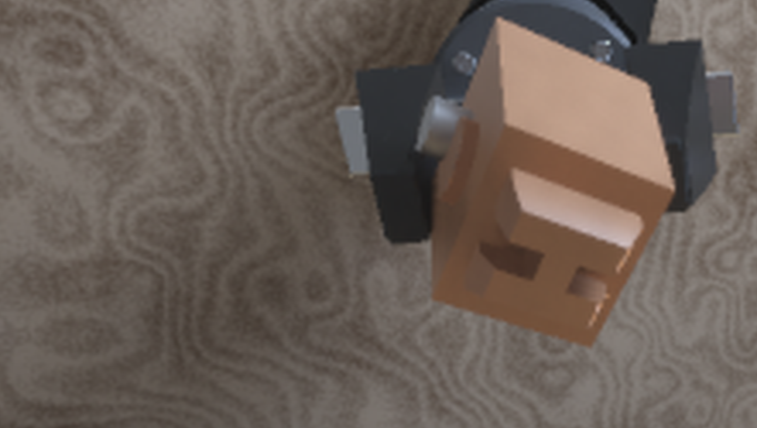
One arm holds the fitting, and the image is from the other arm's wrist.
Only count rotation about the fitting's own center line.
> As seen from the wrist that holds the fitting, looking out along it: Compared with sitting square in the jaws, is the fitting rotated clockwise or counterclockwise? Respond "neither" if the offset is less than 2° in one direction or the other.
Counterclockwise
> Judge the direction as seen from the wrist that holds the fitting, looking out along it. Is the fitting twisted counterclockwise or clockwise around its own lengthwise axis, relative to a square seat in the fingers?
Counterclockwise
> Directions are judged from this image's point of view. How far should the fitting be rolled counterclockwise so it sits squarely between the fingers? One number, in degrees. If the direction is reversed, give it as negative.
31
